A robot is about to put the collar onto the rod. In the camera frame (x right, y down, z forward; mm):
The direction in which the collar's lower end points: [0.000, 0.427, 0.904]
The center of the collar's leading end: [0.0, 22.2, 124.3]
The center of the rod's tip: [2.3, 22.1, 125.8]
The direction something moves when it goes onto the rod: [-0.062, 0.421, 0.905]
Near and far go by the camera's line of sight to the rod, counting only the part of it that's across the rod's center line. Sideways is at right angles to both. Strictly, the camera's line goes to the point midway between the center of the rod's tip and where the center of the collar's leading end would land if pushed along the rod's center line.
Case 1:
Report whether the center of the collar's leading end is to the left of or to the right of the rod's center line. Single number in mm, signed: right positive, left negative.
-2.1

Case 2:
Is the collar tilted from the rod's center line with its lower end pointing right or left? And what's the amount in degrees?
Right, 3.5°

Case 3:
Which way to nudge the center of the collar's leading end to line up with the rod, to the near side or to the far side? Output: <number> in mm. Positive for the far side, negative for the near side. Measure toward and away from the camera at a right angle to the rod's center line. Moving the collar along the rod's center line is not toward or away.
1.3
